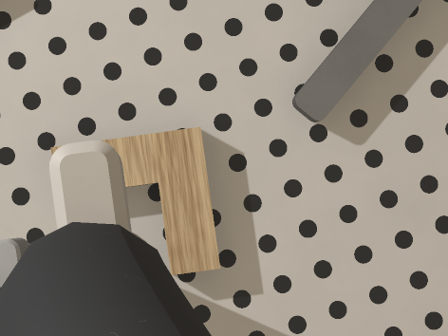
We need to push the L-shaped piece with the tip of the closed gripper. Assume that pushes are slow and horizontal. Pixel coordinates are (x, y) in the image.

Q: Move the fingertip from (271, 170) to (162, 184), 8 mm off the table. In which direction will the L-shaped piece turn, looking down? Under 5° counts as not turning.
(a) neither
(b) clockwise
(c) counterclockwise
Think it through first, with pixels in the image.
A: In the image, it goes mostly left.
The center of mass is at (152, 186).
The push's line passes through the center of mass.
Pushing left, through the center of mass, slides it with almost no turn.
Answer: a
